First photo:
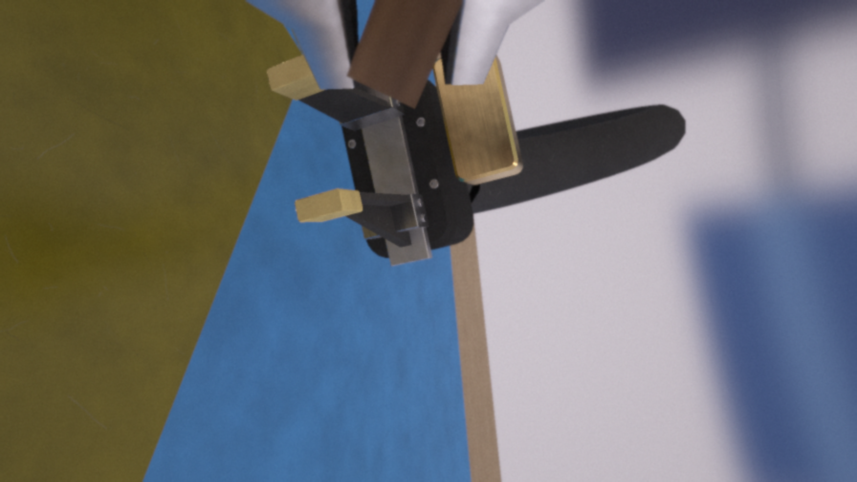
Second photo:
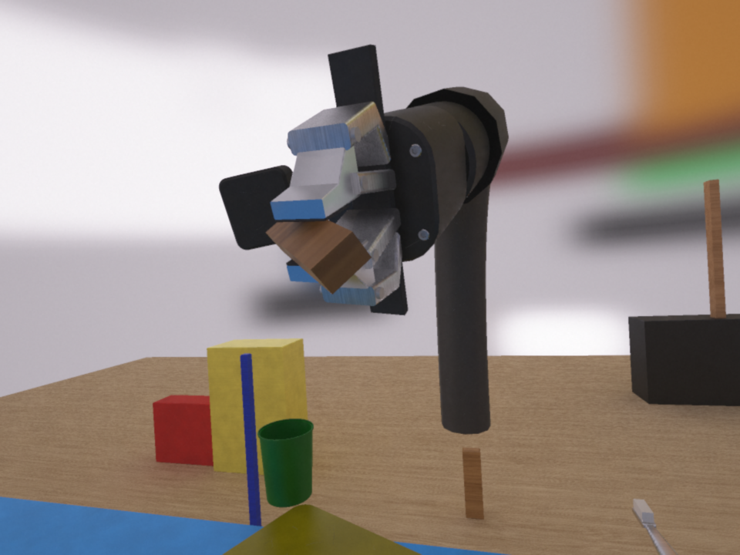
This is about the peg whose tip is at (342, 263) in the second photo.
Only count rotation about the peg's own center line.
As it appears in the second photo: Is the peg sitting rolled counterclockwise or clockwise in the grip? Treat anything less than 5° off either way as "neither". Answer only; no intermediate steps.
Counterclockwise
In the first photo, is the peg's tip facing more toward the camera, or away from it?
Away
